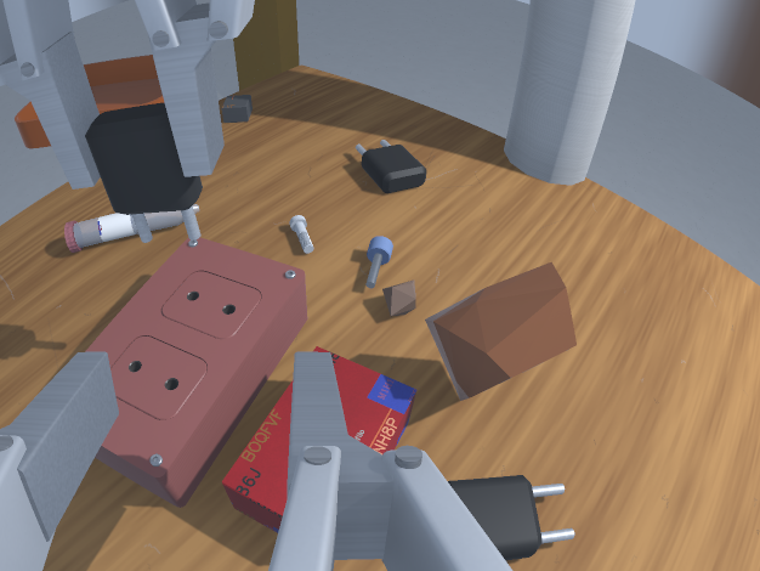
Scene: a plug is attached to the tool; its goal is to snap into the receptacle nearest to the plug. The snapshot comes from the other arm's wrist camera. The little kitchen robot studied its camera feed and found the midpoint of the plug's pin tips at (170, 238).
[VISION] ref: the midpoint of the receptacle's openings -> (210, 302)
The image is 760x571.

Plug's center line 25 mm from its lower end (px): (152, 182)
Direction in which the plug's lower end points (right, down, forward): [0.08, 0.60, 0.80]
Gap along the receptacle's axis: 41 mm
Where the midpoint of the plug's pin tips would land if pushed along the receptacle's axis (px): (193, 312)
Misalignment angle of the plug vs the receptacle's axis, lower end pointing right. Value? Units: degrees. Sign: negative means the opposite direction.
2
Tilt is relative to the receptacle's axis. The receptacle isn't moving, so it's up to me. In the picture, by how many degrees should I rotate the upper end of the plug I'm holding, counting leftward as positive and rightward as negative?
-2°
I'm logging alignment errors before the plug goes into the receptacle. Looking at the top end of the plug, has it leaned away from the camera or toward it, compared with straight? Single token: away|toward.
away
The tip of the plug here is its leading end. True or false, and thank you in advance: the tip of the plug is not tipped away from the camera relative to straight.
True
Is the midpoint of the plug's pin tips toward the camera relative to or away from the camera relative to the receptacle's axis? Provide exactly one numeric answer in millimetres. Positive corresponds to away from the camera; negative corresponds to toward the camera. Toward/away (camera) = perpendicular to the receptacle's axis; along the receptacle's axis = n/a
-3
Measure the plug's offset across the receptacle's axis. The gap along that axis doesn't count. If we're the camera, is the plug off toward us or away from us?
toward us
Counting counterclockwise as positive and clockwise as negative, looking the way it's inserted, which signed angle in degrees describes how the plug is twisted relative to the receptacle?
22°
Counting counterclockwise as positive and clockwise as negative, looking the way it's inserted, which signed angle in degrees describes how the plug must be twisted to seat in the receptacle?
-22°
